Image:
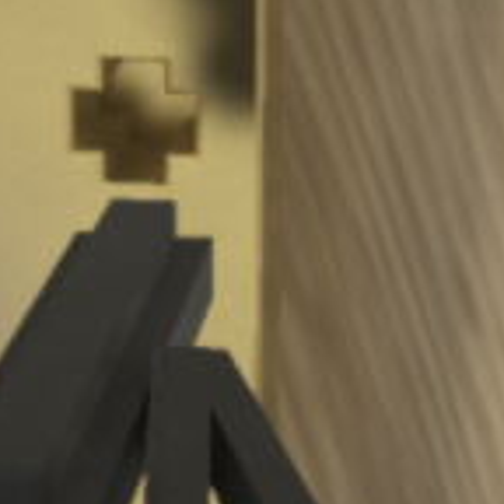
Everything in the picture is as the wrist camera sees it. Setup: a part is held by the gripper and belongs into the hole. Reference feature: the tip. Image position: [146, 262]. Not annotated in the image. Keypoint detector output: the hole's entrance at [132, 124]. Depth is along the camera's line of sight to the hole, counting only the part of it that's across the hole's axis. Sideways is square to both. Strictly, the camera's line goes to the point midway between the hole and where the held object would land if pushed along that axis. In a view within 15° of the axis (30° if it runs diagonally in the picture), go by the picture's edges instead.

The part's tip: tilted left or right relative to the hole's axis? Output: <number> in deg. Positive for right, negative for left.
0
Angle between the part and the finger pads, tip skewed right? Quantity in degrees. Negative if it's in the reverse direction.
8
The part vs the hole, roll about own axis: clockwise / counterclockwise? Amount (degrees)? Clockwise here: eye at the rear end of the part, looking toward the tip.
0°
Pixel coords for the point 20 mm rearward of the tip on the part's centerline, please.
[100, 353]
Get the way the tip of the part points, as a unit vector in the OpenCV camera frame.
[0.14, -0.40, 0.91]
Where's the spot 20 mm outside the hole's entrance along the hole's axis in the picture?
[92, 190]
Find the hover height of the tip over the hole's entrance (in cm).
2.92
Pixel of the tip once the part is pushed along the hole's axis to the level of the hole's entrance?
[197, 158]
